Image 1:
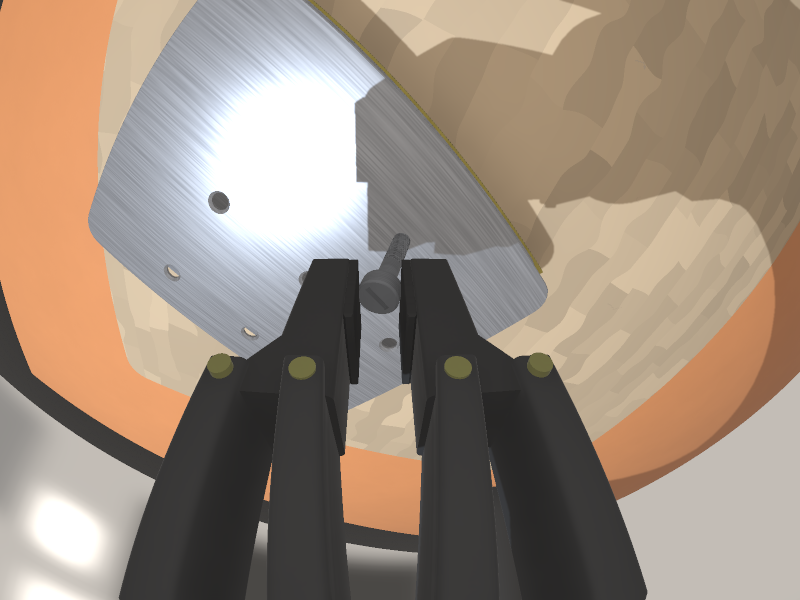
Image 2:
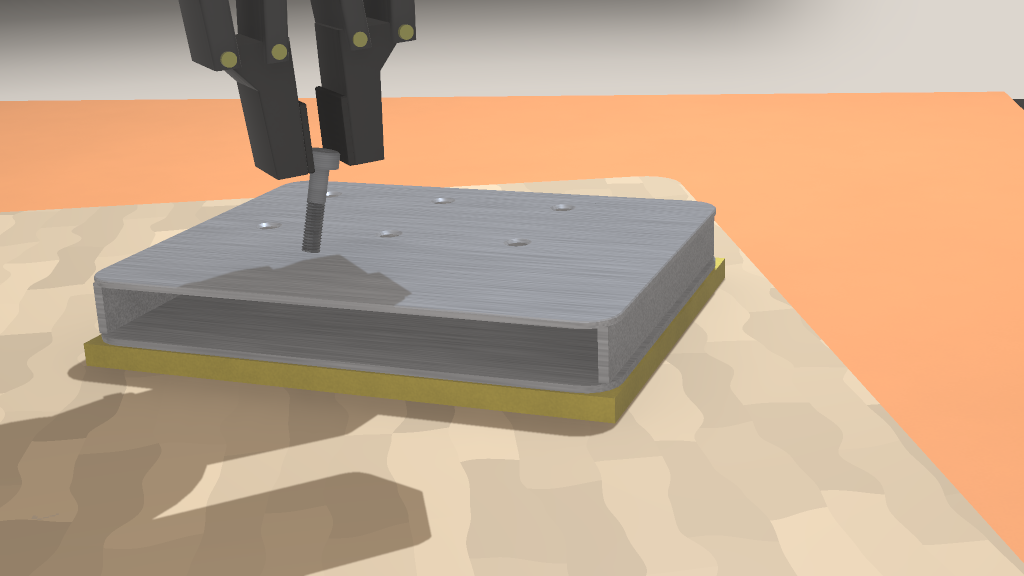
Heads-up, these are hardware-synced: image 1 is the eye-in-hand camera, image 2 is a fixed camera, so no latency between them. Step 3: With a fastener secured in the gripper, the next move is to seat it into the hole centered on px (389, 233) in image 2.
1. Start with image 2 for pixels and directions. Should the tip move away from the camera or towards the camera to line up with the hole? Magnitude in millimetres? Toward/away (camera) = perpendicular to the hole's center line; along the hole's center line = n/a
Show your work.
Image 2: tip at (310, 251), hole at (389, 233)
Image 1: tip at (401, 240), hole at (310, 280)
Let g be the gap along the axis, d the offset away from image 2's camera, and s the offset to the right in image 2
s ≈ -25.7 mm
In image 2 it looks -3.9 mm out along the axis: 0.97 g + 0.26 d + 0.01 s = -3.9
In image 1 it looks -23.2 mm out along the axis: 0.62 g + 0.78 d + 0.05 s = -23.2
Solving: g = 4.8 mm, d = -31.9 mm
=> Away, 31.9 mm

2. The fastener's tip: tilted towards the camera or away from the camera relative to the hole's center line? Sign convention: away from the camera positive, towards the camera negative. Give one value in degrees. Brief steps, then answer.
Tip at (310, 251)
30 mm back along its center line: (321, 156)
If it were straight, that would be at (302, 157)
The difference has a component of 1.5 px away from the camera
At about 0.67 px/mm, that's 1.5 / 0.67 = 2.2 mm
Its tail end leans asin(2.2 / 30) = 4° that way, so its tip points towards the camera
=> -4

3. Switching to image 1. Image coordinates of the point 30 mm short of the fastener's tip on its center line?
(379, 294)

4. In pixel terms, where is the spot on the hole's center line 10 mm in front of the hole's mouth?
(304, 296)

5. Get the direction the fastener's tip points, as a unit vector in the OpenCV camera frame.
[0.23, -0.60, 0.77]

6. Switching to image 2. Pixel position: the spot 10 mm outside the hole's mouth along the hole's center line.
(387, 205)

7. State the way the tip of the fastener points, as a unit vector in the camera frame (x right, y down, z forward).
[-0.14, 0.97, 0.21]

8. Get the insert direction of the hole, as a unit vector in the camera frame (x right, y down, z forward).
[0.03, 0.95, 0.31]

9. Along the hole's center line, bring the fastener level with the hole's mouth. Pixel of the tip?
(311, 265)

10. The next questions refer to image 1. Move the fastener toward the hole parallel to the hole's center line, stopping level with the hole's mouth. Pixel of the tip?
(401, 233)

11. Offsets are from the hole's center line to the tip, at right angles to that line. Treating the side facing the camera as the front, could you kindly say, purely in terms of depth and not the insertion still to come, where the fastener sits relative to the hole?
In front of it

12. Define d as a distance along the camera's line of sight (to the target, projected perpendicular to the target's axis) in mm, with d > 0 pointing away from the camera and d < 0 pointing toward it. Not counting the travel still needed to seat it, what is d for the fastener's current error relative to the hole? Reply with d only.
-28.7

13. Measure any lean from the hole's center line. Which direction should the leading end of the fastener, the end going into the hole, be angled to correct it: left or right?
left

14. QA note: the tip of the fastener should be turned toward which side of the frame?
Left
